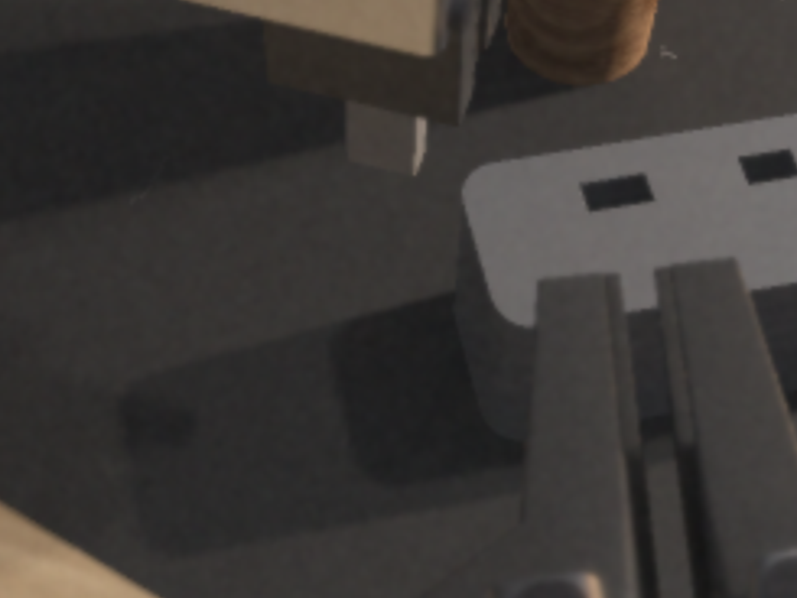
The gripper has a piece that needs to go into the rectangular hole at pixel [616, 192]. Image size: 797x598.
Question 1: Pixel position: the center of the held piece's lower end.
(386, 155)
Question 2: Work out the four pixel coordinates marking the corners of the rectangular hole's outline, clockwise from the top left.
(579, 183), (643, 172), (654, 200), (588, 211)
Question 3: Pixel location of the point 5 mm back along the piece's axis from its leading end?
(386, 127)
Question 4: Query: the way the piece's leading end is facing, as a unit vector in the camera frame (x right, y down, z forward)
[-0.02, 0.66, 0.75]
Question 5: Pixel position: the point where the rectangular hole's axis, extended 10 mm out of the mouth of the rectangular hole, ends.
(624, 143)
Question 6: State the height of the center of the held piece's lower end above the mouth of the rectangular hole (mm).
16.2
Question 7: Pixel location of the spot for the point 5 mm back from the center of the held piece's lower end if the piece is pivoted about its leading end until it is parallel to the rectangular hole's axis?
(386, 129)
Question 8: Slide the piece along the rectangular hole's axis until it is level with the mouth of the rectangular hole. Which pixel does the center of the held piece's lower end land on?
(384, 234)
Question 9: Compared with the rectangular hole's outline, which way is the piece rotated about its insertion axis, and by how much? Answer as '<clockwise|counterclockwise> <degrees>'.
clockwise 29
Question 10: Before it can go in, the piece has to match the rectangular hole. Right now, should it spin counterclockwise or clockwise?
counterclockwise
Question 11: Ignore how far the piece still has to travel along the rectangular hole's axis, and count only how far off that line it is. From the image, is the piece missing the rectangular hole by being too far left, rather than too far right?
Yes
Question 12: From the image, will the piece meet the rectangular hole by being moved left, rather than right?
No
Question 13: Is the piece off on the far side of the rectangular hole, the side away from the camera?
No
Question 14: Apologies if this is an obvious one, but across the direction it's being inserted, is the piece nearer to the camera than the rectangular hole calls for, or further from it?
nearer
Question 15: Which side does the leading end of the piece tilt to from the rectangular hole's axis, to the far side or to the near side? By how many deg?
2° to the near side
